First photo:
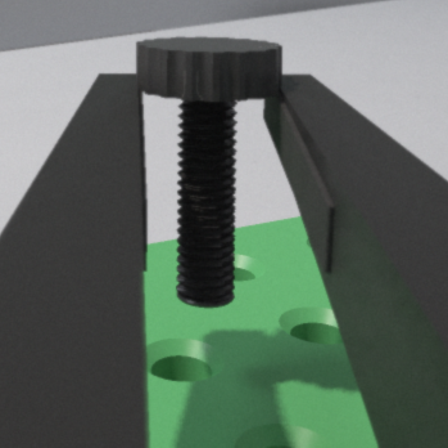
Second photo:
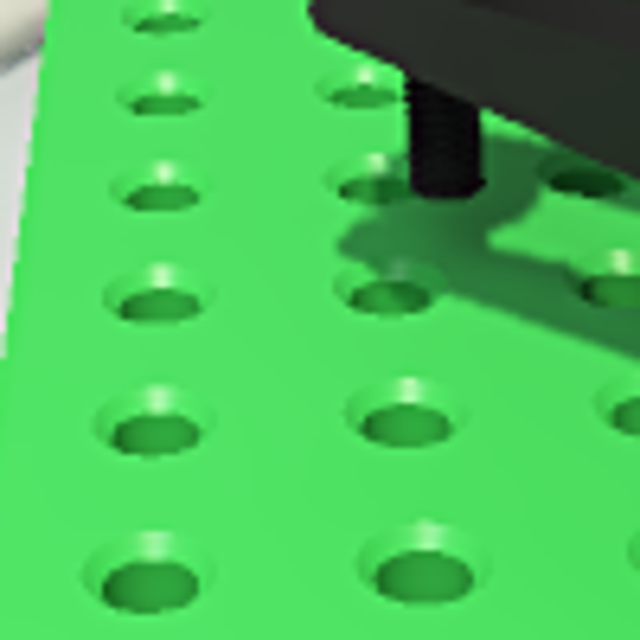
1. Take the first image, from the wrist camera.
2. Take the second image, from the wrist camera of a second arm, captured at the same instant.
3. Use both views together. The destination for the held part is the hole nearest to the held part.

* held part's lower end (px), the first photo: [205, 297]
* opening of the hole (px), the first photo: [181, 359]
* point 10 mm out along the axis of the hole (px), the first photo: [182, 290]
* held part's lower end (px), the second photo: [447, 186]
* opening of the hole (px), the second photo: [390, 286]
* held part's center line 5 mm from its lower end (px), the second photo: [445, 142]
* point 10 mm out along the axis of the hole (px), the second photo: [389, 201]
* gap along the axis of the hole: 11.4 mm
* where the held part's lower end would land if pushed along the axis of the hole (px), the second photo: [447, 284]
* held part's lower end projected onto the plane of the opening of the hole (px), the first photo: [204, 379]
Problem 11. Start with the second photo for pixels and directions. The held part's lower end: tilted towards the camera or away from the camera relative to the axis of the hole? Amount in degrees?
towards, 1°
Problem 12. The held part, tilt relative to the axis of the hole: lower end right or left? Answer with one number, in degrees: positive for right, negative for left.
2
